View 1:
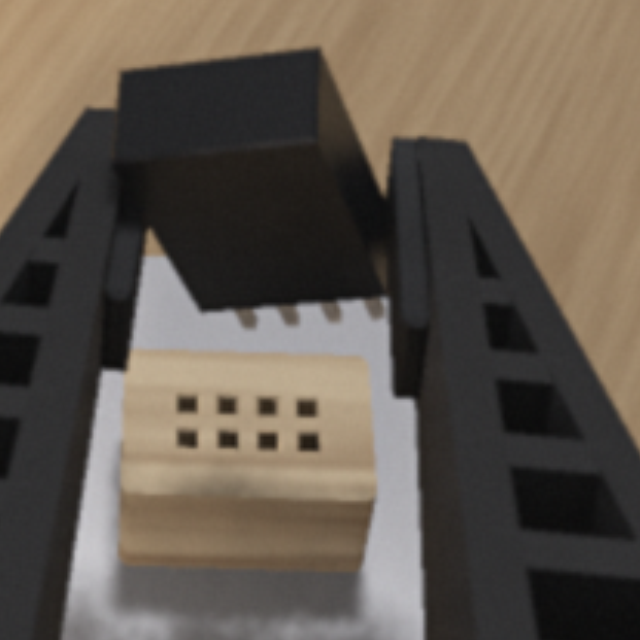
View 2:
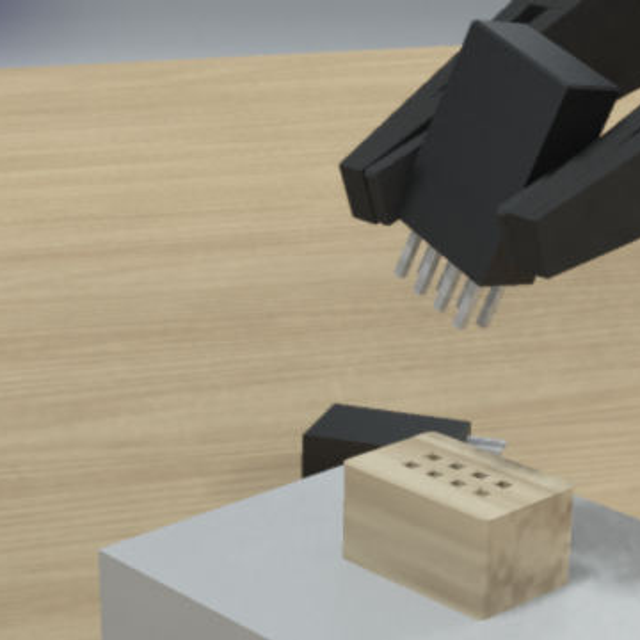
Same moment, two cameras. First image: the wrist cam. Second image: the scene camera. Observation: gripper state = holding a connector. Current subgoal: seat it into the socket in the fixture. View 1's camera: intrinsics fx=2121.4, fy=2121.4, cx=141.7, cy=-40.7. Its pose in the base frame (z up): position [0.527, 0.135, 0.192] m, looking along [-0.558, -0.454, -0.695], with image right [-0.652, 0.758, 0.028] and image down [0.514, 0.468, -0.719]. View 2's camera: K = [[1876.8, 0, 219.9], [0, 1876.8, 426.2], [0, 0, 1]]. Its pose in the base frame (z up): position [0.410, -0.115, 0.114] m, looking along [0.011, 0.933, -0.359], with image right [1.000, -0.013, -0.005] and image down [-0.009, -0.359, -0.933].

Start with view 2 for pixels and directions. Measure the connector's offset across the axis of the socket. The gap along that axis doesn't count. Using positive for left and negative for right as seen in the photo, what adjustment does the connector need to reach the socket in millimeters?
-3 mm

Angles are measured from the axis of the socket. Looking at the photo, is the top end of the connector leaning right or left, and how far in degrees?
Right, 19°

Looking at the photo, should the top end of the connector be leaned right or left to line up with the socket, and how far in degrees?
Left, 19°

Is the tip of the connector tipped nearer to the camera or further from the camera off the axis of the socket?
Further

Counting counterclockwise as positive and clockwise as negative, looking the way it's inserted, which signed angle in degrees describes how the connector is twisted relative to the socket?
-4°

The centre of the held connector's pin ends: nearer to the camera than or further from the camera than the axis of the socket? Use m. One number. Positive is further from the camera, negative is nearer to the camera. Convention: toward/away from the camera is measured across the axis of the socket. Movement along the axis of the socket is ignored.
+0.003

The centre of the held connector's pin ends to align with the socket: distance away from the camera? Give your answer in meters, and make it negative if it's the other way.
-0.003

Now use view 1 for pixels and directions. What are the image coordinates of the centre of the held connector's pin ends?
(314, 299)

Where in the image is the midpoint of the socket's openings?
(247, 422)

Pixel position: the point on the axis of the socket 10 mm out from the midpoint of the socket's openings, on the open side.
(255, 355)

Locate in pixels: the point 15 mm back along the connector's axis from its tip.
(267, 206)

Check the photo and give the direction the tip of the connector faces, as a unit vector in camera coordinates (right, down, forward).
[0.30, 0.59, 0.75]

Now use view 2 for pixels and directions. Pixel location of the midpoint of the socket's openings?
(457, 473)

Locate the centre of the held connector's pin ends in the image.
(440, 300)

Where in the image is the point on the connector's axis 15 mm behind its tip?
(492, 178)

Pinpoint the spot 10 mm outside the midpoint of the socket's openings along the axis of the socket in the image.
(461, 388)

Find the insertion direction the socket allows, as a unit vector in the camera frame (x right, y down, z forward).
[0.00, 0.93, 0.36]

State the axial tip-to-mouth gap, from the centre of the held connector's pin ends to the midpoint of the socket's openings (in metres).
0.019

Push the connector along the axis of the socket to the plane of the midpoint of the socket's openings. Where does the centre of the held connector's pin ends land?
(434, 461)

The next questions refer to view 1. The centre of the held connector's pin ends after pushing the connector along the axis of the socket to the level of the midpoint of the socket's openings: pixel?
(296, 431)

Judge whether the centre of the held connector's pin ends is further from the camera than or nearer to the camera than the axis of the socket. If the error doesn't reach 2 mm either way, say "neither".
neither
